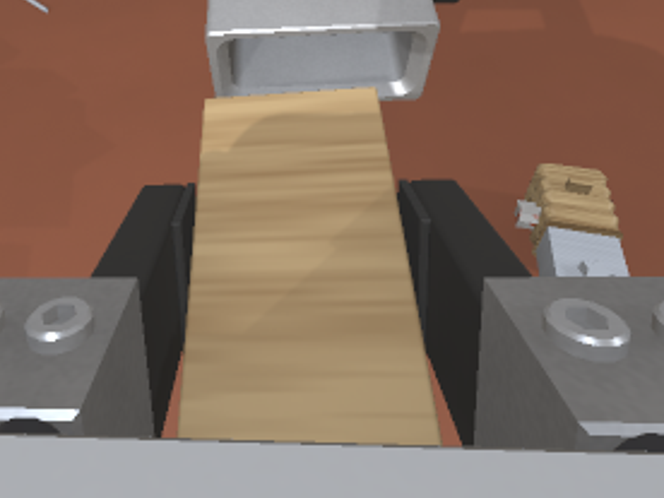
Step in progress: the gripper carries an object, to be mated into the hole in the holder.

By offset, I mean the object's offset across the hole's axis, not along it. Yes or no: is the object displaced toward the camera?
No
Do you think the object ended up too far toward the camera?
No
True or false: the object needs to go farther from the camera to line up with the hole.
False
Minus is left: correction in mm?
5.8 mm
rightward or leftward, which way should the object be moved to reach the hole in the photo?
rightward
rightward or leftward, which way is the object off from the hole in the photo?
leftward
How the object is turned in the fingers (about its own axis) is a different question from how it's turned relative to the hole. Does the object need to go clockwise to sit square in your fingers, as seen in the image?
Yes
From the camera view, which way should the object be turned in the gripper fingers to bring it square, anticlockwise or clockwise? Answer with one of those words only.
clockwise
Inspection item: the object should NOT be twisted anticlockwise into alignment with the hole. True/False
True
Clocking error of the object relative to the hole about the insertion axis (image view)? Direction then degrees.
CCW 3.1 deg
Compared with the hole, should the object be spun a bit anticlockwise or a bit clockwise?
clockwise
